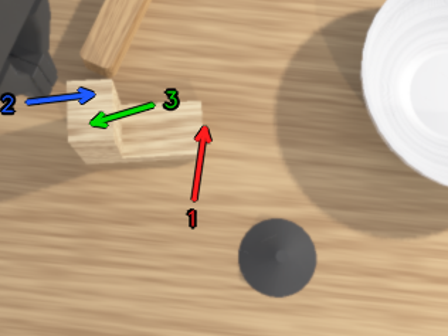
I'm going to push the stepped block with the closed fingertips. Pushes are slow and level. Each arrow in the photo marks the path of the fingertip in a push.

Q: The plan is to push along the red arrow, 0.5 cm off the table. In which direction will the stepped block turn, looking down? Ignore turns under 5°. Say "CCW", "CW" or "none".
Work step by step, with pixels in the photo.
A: The push goes from (194, 199) to (204, 128).
In the photo, it goes mostly up.
The center of mass is at (118, 127). Projected to the push's height, it's at (122, 134).
The push's line passes right of the center of mass.
Pushing up, right of the center of mass, turns it counterclockwise.
Answer: CCW
